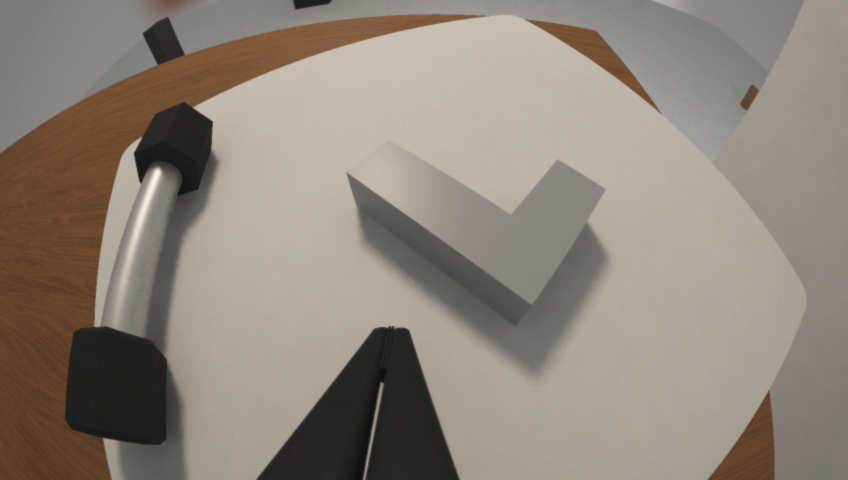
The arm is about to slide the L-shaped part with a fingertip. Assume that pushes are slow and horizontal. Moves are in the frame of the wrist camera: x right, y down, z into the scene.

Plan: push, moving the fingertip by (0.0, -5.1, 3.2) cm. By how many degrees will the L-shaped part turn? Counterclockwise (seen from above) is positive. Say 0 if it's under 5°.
-15

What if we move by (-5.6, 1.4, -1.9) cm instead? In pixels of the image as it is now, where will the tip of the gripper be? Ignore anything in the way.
(230, 375)

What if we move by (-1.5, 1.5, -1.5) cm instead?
(343, 386)
